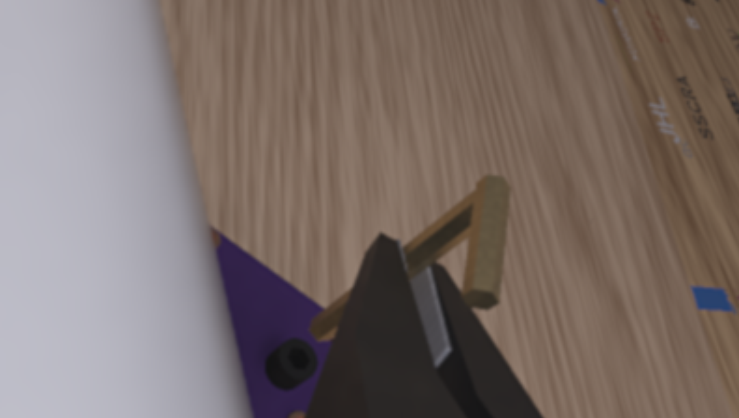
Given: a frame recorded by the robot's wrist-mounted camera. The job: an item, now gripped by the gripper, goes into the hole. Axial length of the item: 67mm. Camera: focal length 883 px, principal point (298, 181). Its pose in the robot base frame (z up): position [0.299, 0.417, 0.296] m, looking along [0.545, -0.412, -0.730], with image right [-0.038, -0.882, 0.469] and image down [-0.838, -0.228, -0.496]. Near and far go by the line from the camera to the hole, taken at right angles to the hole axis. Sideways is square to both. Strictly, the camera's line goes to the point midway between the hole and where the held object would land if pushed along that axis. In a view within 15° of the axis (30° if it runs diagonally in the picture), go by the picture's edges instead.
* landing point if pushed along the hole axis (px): (275, 363)
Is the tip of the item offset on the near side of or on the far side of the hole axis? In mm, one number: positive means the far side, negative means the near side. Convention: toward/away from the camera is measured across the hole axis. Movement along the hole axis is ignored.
-6.6
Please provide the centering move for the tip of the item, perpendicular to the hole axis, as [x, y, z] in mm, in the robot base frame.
[2.4, -6.7, 0.0]
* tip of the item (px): (319, 330)
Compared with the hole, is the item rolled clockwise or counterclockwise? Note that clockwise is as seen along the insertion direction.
counterclockwise
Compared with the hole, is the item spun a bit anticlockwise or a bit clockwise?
anticlockwise
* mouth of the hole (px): (298, 358)
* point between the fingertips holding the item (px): (404, 255)
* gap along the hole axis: 22.6 mm
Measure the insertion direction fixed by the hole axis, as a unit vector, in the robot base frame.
[0.00, 0.00, -1.00]
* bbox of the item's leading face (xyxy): [308, 319, 330, 341]
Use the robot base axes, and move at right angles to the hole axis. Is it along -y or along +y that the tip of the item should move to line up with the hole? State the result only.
-y
